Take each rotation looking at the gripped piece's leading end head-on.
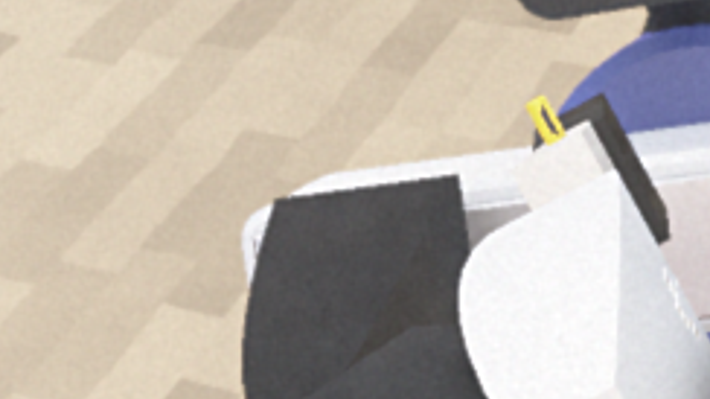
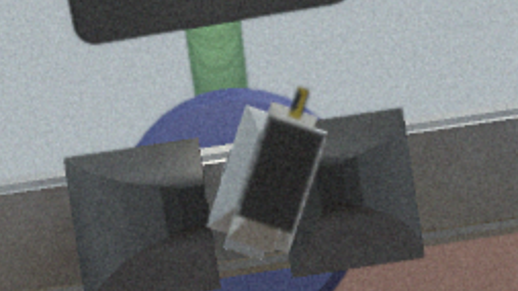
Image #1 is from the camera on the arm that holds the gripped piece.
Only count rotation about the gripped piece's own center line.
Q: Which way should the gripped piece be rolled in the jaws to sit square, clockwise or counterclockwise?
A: Counterclockwise
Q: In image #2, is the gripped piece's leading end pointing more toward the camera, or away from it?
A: Toward
